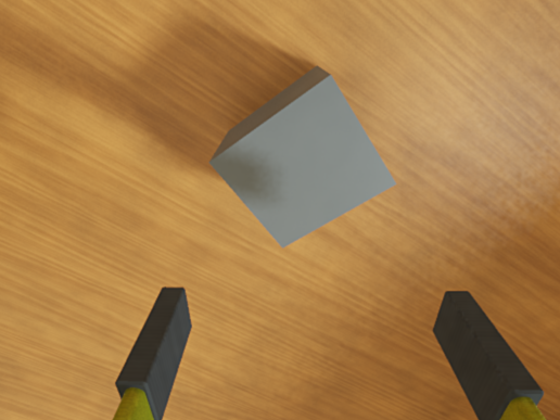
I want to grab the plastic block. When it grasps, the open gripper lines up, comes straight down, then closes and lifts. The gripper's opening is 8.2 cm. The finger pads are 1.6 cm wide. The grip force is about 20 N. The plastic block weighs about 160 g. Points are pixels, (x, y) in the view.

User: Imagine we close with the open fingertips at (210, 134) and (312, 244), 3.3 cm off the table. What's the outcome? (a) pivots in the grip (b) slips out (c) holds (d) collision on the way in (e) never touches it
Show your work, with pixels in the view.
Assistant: Way in: clear.
The fingers overlap it by 1.9 cm from their tips.
Width at the pads: 5.4 cm
Once gripped, the pads press on it head-on.
Weight: about 160 g
Center of mass: (300, 153), 2.7 cm horizontally from the middle of where it's gripped
The pads can hold that.
Answer: c
